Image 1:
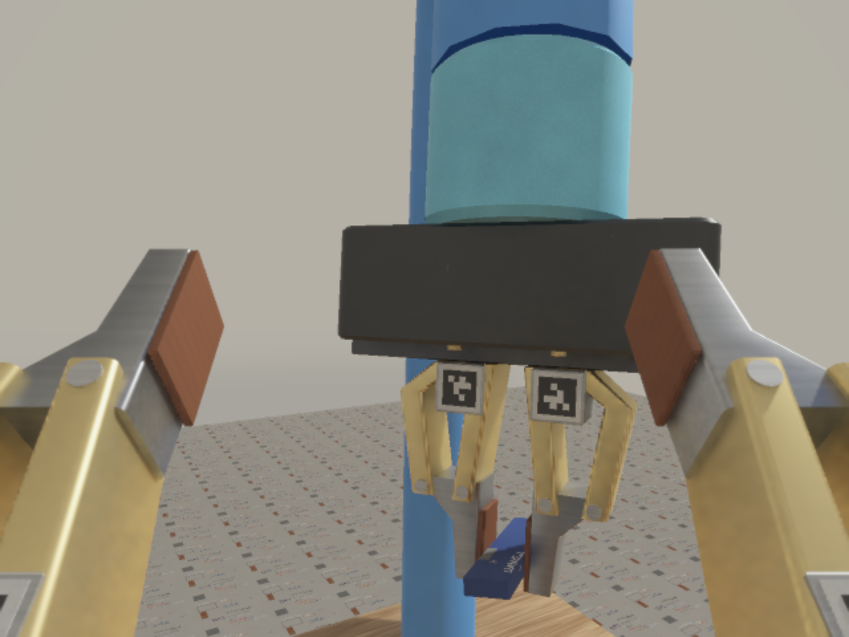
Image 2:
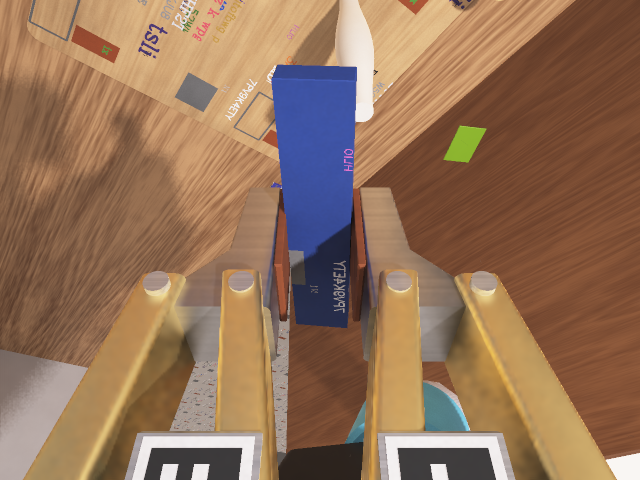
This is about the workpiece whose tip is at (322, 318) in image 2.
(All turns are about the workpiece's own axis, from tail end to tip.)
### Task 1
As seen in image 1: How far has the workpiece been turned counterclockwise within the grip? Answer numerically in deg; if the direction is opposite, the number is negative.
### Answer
6

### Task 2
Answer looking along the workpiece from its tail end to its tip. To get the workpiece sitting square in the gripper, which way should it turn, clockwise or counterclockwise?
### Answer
Counterclockwise

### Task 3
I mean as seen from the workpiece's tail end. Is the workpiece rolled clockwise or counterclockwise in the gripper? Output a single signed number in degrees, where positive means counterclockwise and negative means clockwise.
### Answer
-6
